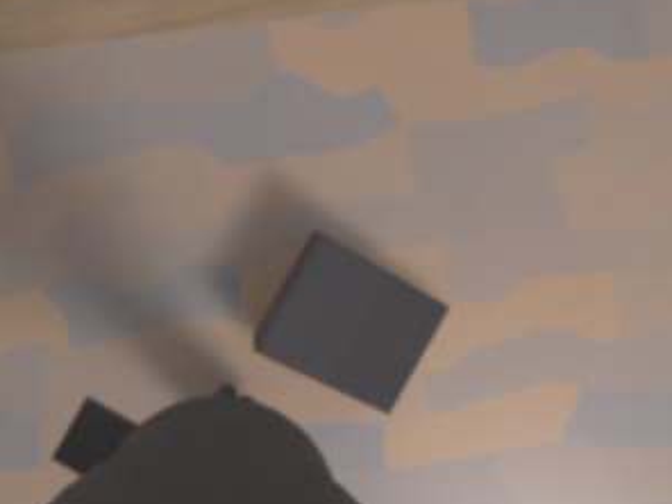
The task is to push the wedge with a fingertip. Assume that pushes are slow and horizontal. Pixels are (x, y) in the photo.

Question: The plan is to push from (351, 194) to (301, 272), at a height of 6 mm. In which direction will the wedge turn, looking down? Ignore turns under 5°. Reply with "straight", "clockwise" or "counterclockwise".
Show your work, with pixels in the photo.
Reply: In the photo, it goes mostly down.
The center of mass is at (334, 314).
The push's line passes left of the center of mass.
Pushing down, left of the center of mass, turns it counterclockwise.
Answer: counterclockwise
